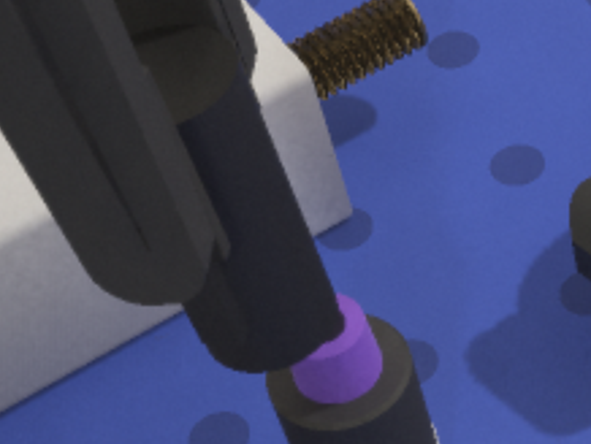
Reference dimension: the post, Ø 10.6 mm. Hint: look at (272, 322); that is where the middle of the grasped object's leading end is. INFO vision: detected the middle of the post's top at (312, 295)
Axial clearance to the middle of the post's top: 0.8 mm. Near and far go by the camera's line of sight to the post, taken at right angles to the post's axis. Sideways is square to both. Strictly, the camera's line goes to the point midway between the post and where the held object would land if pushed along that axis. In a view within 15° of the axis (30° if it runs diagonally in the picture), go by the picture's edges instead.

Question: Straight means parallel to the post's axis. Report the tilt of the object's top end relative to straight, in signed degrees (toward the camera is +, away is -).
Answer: -5°

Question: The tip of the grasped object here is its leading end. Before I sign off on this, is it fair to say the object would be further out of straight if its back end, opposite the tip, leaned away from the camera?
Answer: Yes

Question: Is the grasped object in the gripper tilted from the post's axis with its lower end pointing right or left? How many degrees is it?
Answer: 2 degrees right

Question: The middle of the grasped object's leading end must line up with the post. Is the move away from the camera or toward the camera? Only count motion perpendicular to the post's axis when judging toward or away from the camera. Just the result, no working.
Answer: Away

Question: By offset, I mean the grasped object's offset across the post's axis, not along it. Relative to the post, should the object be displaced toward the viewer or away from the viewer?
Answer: Away from the viewer
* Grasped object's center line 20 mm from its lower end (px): (215, 197)
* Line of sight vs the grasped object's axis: 45 degrees
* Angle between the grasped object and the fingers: 0 degrees
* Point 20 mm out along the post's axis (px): (271, 179)
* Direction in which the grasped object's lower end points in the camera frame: [0.09, 0.62, 0.78]
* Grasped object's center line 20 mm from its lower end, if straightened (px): (226, 206)
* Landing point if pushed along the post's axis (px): (273, 326)
